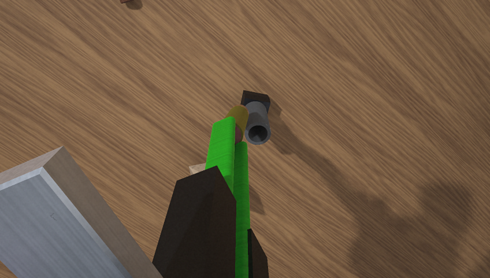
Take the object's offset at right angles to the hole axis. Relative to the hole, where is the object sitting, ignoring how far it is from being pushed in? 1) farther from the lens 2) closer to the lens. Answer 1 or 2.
2

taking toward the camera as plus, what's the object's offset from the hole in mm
+20 mm

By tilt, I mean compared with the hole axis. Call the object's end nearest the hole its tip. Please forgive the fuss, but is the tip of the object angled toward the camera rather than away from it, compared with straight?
No

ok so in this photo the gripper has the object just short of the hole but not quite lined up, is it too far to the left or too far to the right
too far to the left

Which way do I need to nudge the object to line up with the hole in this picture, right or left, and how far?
Right, 12 mm

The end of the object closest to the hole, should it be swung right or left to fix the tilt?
It should be swung left.

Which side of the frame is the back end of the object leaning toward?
Left

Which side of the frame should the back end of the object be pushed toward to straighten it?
Right
